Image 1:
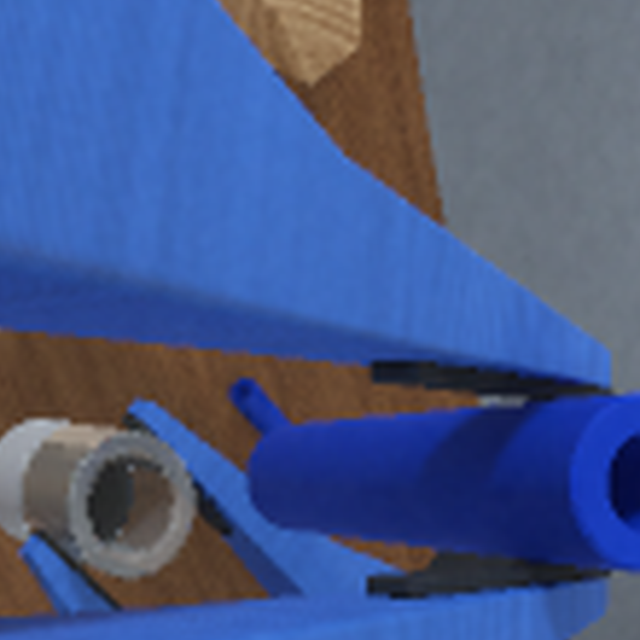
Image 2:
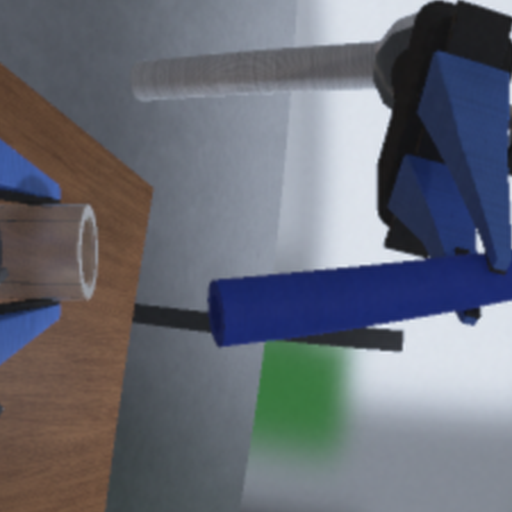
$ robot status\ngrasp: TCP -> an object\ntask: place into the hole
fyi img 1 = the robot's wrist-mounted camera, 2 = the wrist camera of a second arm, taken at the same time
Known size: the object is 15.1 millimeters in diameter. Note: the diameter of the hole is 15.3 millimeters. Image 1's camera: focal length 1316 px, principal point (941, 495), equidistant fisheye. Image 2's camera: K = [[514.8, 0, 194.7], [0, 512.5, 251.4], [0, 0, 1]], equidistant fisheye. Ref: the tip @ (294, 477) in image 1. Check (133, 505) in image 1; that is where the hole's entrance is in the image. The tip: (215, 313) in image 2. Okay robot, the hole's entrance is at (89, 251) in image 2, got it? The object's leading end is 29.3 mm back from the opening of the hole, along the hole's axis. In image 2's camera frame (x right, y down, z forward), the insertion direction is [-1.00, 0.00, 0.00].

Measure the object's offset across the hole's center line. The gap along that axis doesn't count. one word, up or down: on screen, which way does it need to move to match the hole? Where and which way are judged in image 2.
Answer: up

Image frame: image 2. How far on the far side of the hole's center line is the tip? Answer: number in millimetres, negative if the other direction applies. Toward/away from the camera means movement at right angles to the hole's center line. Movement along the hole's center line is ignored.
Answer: -5

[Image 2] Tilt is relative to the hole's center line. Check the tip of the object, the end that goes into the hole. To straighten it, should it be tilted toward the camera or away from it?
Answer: Away from it

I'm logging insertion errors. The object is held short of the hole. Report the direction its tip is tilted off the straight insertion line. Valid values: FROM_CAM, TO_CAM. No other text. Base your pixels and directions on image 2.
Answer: TO_CAM

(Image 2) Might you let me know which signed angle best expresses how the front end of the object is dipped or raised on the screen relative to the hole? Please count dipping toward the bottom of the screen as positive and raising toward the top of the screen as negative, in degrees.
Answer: +5.0°

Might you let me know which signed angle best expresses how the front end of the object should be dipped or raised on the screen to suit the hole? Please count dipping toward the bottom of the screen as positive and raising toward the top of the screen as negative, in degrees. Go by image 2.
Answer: -5.0°
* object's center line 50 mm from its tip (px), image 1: (434, 479)
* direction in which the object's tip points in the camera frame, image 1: [-0.73, -0.02, 0.69]
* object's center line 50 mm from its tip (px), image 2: (405, 290)
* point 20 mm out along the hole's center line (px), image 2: (174, 251)
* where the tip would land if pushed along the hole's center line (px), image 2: (84, 312)
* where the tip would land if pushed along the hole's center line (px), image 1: (208, 463)

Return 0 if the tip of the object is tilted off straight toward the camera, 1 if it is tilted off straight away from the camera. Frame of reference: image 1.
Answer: 1

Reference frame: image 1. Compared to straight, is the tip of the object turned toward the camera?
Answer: No

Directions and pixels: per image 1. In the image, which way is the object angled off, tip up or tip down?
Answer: Tip down

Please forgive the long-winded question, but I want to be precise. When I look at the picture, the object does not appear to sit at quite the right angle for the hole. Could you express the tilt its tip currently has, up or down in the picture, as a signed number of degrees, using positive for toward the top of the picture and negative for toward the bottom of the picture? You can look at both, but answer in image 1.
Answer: -1.9°
